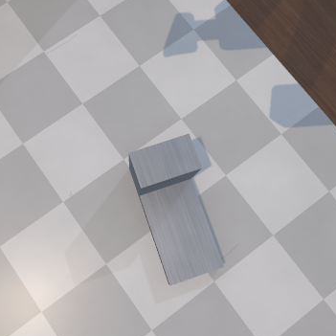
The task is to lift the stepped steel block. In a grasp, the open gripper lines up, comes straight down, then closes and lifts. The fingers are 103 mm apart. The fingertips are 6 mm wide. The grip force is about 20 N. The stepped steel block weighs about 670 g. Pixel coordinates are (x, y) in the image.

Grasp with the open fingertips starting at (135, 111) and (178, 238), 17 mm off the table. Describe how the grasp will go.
It's held firmly, and lifts cleanly.
